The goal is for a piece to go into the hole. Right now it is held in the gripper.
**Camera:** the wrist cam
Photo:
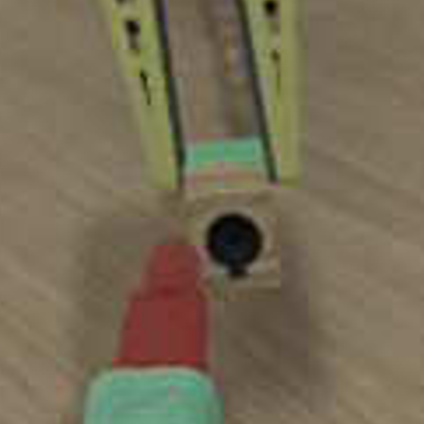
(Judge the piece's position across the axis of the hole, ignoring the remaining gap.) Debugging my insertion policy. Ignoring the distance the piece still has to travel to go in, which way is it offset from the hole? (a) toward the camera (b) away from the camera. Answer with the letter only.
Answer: a
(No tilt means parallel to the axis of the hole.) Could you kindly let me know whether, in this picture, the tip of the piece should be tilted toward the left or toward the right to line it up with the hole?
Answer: The tip should be tilted toward the left.
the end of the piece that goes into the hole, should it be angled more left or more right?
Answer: left
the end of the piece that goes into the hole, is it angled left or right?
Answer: right
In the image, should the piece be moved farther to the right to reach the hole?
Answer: Yes
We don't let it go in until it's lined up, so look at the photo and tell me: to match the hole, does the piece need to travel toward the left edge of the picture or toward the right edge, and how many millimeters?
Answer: Toward the right edge, 9.4 mm
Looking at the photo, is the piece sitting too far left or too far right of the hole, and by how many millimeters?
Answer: Too far left, 9.4 mm
